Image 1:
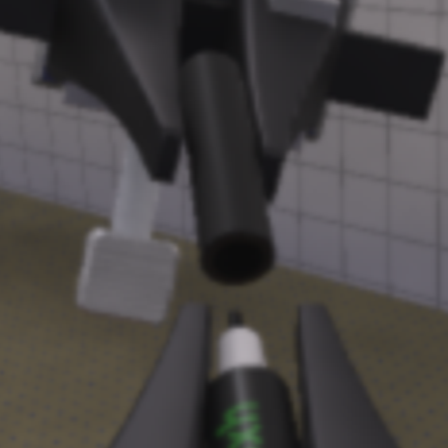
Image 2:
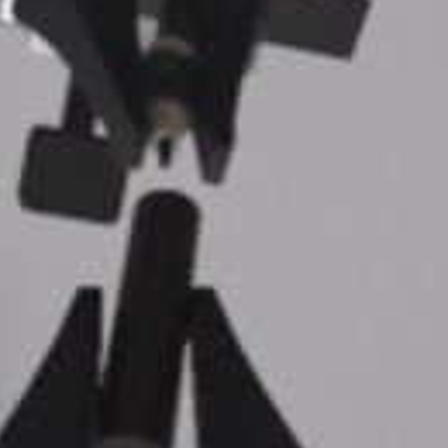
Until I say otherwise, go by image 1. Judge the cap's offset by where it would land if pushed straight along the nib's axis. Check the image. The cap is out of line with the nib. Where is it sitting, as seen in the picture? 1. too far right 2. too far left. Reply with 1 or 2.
1
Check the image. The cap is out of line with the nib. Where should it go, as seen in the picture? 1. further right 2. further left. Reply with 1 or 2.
2
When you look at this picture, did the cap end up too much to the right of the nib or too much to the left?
right
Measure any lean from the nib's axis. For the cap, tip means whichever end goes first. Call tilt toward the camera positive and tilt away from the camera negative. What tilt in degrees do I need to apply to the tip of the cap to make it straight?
+15°
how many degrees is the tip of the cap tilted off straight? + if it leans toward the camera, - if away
-15°
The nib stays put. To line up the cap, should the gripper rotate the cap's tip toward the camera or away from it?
Rotate the tip 15° toward the camera.
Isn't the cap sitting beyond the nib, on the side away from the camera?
No
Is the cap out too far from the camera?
No
